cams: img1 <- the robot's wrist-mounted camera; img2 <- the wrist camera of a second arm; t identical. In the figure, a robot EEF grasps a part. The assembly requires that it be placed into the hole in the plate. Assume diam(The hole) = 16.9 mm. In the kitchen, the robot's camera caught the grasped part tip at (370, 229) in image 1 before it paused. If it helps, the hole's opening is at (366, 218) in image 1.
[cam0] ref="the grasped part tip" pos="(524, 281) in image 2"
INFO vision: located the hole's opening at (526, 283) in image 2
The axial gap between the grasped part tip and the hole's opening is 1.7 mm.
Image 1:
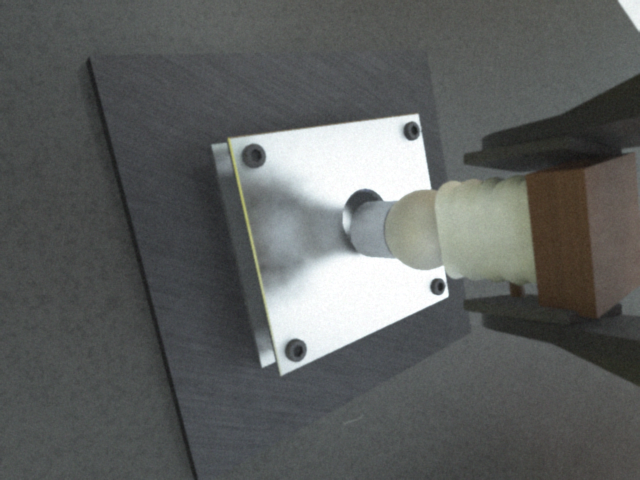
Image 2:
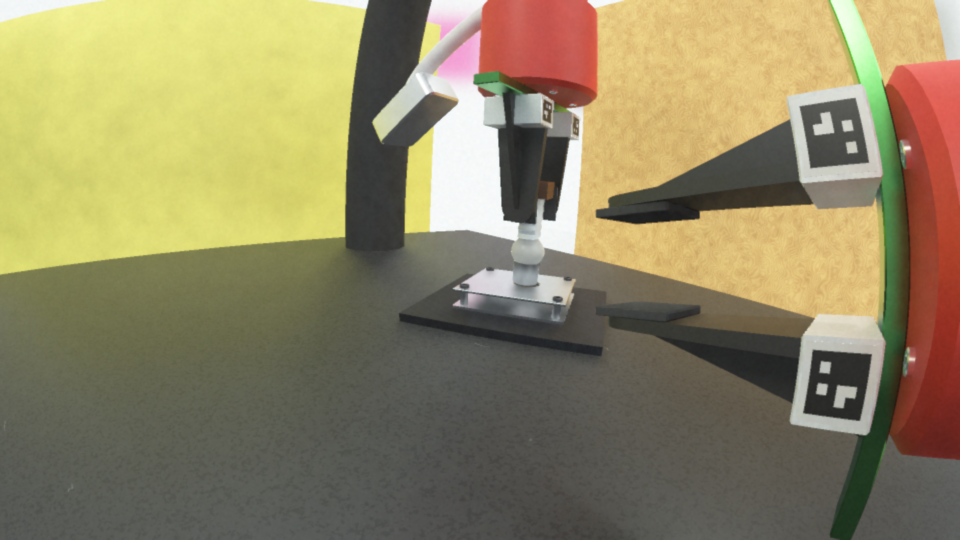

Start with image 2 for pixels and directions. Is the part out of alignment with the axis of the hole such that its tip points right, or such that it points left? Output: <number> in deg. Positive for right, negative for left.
-1

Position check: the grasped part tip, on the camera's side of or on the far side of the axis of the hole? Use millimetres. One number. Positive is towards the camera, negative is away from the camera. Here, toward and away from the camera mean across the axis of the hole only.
+2.9

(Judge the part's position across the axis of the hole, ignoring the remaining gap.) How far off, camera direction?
2.9 mm too close to the camera.

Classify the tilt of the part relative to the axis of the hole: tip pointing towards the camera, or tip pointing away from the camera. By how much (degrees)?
Away, 2°

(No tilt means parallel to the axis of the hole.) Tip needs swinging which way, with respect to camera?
Toward the camera.

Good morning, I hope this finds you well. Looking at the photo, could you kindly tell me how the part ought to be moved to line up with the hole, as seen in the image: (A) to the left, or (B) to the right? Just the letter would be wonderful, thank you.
B
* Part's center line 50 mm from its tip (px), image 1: (532, 230)
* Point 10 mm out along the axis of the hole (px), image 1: (389, 217)
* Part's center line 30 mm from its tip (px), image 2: (529, 237)
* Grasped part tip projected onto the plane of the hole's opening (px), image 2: (524, 284)
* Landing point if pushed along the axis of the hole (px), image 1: (366, 229)

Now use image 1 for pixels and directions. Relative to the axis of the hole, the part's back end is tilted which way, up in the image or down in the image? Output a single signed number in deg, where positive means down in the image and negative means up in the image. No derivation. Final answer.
+1

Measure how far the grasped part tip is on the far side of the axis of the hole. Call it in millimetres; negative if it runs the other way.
-0.2
